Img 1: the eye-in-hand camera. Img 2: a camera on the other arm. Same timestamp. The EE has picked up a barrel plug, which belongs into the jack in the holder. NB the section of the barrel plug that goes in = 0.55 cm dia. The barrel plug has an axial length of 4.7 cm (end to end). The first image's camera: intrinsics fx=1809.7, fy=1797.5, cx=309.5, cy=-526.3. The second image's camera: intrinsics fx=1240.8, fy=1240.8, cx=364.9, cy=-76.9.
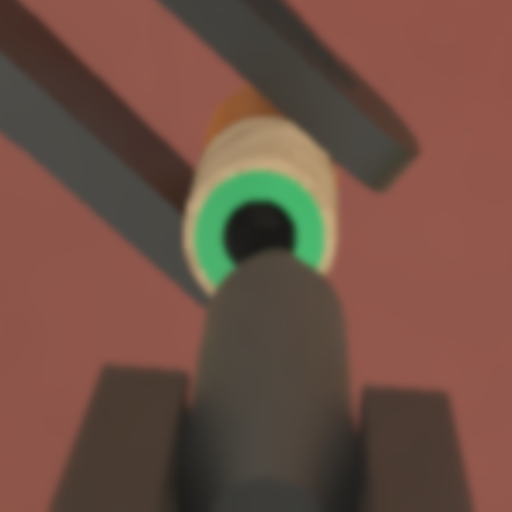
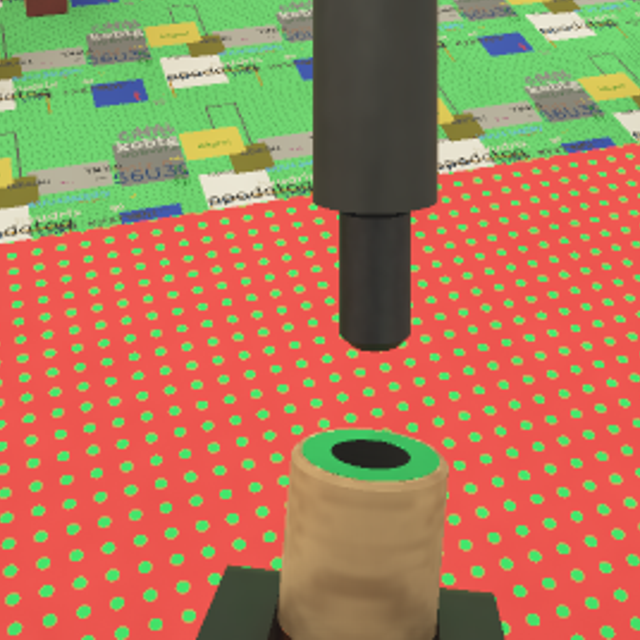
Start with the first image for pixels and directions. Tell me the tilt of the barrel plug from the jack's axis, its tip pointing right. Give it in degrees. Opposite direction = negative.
-1
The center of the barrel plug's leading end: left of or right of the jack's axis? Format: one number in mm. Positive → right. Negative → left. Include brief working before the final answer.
Tip at (276, 285), jack at (259, 237)
Gap along the axis ≈ 7.7 mm
Pushed straight in, it lands at (279, 249)
Its miss has a component of 20.8 px right
Scale that way ≈ 12.82 px/mm
Offset = 20.8 / 12.82 = 1.6 mm
Answer: +1.6
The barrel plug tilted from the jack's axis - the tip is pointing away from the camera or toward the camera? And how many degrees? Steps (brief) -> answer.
Tip at (276, 285)
30 mm back along its center line: (270, 425)
If it were straight, that would be at (260, 479)
The difference has a component of 52.9 px toward the camera
At about 18.01 px/mm, that's 52.9 / 18.01 = 2.9 mm
Its rear end leans asin(2.9 / 30) = 6° that way, so its tip points away from the camera
Answer: away, 6°
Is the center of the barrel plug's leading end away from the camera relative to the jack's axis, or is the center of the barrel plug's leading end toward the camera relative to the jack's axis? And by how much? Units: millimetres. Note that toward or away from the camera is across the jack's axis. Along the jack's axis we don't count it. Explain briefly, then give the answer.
The first image: tip at (276, 285), jack at (259, 237)
The second image: tip at (374, 343), jack at (370, 454)
Let g be the gap along the axis, d the offset away from the first image's camera, and s the offset to the right in the first image
s ≈ 1.6 mm
In the first image it looks 3.1 mm out along the axis: 0.32 g + 0.95 d - 0.02 s = 3.1
In the second image it looks 7.8 mm out along the axis: 0.94 g + 0.2 d + 0.27 s = 7.8
Solving: g = 7.7 mm, d = 0.7 mm
Answer: away, 0.7 mm
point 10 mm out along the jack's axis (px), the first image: (254, 284)
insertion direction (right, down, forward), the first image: [0.01, 0.08, 1.00]
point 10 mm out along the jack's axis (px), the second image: (381, 319)
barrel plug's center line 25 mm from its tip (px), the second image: (375, 17)
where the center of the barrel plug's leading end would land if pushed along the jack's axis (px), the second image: (366, 445)
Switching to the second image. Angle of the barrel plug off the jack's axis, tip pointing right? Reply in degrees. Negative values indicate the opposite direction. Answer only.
+5
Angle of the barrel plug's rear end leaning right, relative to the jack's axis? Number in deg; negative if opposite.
-5
